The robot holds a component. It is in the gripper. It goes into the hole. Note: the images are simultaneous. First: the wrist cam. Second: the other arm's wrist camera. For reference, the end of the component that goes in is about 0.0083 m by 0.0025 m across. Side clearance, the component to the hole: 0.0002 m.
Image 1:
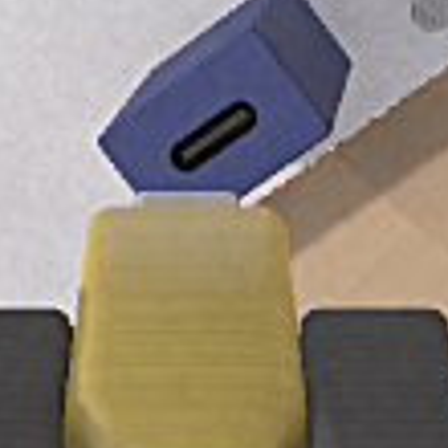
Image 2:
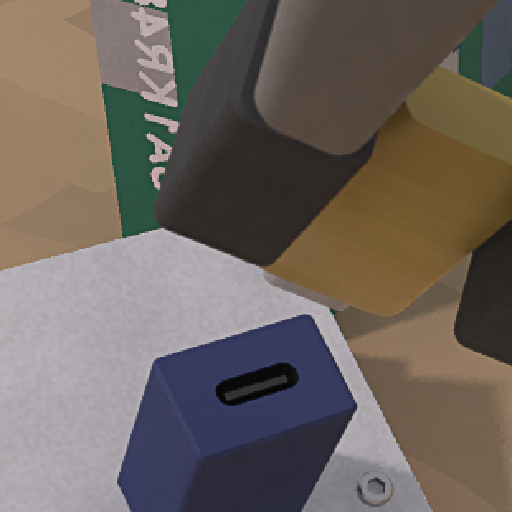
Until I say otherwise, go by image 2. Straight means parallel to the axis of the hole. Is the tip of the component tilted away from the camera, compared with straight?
Yes

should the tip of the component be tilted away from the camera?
no

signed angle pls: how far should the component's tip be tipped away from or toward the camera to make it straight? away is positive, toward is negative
-8°

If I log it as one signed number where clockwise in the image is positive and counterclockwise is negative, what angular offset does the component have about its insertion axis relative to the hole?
38°

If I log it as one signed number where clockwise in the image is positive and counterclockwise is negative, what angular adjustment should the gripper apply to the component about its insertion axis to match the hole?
-38°

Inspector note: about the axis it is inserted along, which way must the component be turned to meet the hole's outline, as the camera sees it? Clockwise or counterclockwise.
counterclockwise

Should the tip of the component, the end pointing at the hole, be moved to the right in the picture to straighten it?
Yes

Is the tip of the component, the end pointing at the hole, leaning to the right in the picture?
No

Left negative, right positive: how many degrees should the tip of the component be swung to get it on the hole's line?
9°
